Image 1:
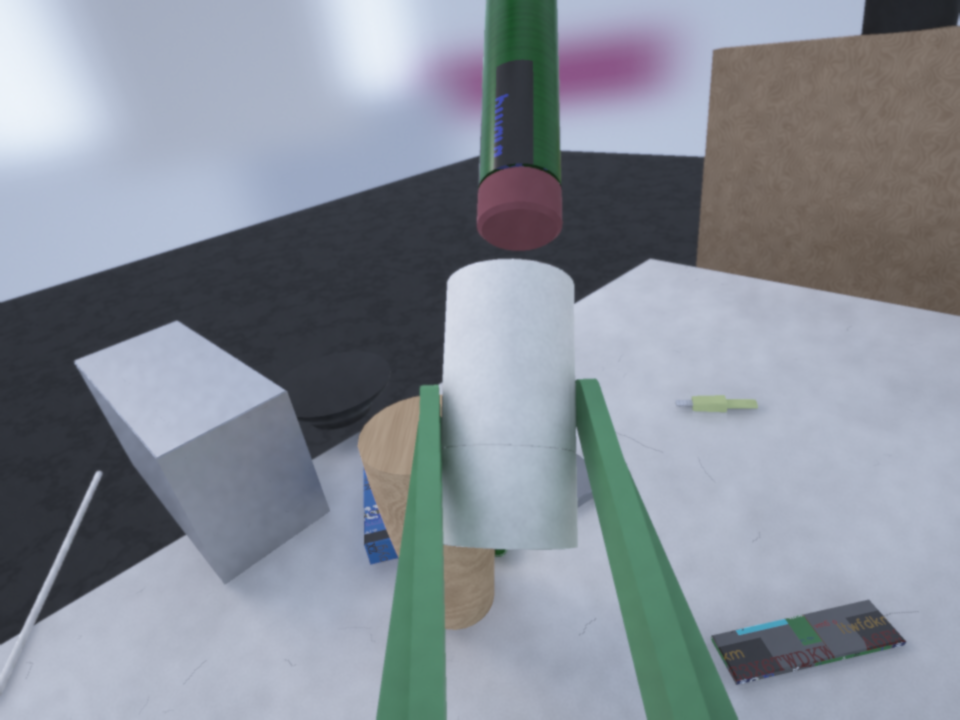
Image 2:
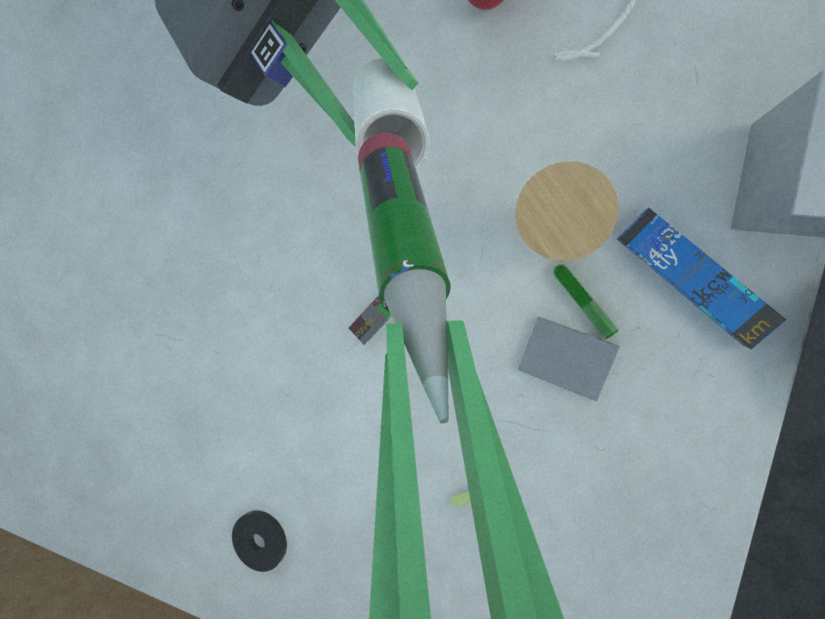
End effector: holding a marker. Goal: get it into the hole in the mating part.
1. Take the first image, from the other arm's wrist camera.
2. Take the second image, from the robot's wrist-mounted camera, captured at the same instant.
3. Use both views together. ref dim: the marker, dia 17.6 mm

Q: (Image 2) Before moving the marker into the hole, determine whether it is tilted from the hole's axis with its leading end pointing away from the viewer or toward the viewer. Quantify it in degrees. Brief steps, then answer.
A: If it were straight, the marker would be seen about 27° from end-on
It's seen about 30° from end-on
Its rear end leans 30 - 27 = 3° away from the viewer, so its leading end points toward the viewer
So: Toward, 3°
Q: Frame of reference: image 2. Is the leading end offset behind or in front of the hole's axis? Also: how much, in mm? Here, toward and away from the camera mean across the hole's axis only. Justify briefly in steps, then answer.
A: Image 2: leading end at (384, 156), hole at (393, 145)
Image 1: leading end at (519, 231), hole at (510, 285)
Let g be the gap along the axis, d the offset away from image 2's camera, and s the offset to the right in image 2
s ≈ -3.5 mm
In image 2 it looks 2.8 mm out along the axis: 0.44 g + 0.9 d + 0.02 s = 2.8
In image 1 it looks 11.2 mm out along the axis: 0.92 g - 0.32 d - 0.22 s = 11.2
Solving: g = 10.6 mm, d = -2.0 mm
So: In front, 2.0 mm
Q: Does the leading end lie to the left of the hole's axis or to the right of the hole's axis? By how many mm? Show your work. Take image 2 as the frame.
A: Leading end at (384, 156), hole at (393, 145)
Gap along the axis ≈ 10.6 mm
Pushed straight in, it lands at (382, 142)
Its miss has a component of 10.0 px to the left
Scale that way ≈ 2.87 px/mm
Offset = 10.0 / 2.87 = 3.5 mm
So: Left, 3.5 mm
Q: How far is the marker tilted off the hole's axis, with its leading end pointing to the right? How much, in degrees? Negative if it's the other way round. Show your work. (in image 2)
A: Leading end at (384, 156)
50 mm back along its center line: (406, 255)
If it were straight, that would be at (397, 248)
The difference has a component of 8.1 px to the right
At about 3.87 px/mm, that's 8.1 / 3.87 = 2.1 mm
Its rear end leans asin(2.1 / 50) = 2° that way, so its leading end points to the left
So: -2
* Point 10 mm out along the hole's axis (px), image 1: (510, 241)
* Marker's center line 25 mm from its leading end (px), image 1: (520, 133)
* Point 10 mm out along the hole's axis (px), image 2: (395, 159)
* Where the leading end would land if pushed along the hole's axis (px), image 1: (518, 278)
